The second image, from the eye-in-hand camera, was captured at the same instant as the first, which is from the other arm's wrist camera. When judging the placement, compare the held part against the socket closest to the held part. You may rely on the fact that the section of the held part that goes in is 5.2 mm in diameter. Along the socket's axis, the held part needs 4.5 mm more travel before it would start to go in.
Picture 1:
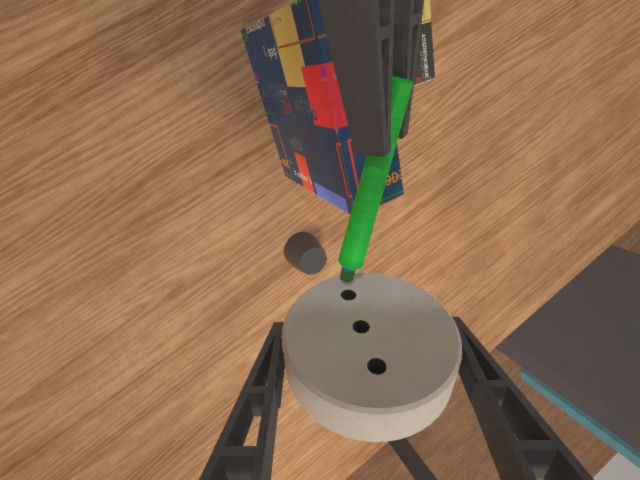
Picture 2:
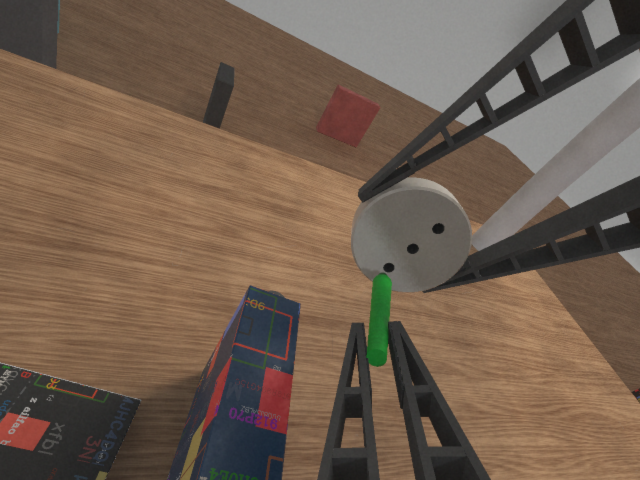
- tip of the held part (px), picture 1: x=346, y=278
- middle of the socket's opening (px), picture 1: x=348, y=294
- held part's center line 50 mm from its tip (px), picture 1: x=380, y=154
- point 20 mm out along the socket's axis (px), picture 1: x=349, y=252
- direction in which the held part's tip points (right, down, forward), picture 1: [-0.16, 0.80, 0.58]
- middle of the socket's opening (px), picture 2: x=388, y=267
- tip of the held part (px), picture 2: x=382, y=276
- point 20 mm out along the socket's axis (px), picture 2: x=391, y=289
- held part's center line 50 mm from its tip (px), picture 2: x=379, y=325
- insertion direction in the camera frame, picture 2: [0.10, -0.44, 0.89]
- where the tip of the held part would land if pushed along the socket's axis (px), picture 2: x=382, y=272
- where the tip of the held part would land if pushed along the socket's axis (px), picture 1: x=346, y=287
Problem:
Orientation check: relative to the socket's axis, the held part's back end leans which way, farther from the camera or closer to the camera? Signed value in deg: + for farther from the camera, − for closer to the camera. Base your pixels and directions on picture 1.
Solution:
0
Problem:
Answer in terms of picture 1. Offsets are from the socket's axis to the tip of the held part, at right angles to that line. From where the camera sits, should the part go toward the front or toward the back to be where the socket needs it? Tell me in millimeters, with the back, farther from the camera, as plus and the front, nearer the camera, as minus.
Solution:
-4.4 mm
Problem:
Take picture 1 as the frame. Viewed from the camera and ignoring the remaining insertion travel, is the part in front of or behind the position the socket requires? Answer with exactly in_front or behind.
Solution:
behind
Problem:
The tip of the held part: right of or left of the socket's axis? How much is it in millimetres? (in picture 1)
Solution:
left, 1.0 mm
